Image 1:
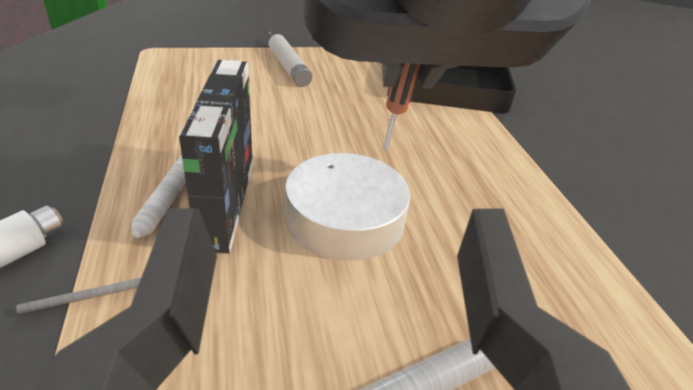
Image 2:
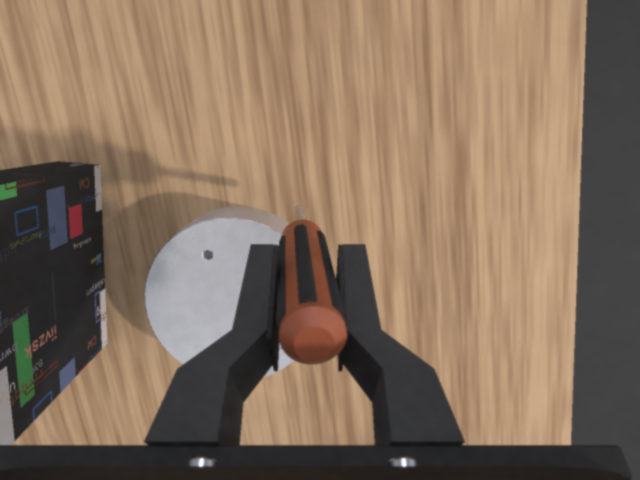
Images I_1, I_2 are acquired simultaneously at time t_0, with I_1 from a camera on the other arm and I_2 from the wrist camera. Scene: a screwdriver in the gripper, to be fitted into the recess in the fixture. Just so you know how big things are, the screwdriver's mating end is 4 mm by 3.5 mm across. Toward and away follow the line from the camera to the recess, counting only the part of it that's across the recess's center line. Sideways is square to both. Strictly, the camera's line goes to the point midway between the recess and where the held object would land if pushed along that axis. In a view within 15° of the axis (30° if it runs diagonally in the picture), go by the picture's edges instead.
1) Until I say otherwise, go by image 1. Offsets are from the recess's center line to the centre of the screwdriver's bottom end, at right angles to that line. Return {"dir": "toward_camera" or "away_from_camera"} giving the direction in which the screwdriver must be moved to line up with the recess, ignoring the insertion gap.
{"dir": "toward_camera"}

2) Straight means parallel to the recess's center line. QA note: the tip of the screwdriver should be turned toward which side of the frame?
Right

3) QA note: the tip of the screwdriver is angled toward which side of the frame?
Left

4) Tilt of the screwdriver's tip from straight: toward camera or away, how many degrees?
Away, 5°

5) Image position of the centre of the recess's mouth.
(330, 166)

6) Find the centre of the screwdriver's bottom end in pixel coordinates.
(384, 149)

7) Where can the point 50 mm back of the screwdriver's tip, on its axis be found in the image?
(401, 88)

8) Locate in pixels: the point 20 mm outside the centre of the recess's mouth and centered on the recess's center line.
(332, 140)

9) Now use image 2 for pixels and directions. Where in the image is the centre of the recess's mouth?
(207, 255)

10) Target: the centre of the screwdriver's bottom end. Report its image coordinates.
(298, 208)

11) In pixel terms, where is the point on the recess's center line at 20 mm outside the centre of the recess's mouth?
(194, 270)

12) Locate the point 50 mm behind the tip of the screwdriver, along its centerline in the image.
(304, 256)

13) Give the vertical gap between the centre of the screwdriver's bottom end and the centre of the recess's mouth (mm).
0.3 mm

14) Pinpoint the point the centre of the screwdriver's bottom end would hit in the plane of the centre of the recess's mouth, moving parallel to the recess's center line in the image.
(298, 208)

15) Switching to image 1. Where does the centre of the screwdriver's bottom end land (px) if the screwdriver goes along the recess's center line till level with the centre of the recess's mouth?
(384, 150)

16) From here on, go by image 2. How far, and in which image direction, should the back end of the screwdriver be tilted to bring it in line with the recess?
6° to the left

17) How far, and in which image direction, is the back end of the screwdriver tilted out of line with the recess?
6° to the right
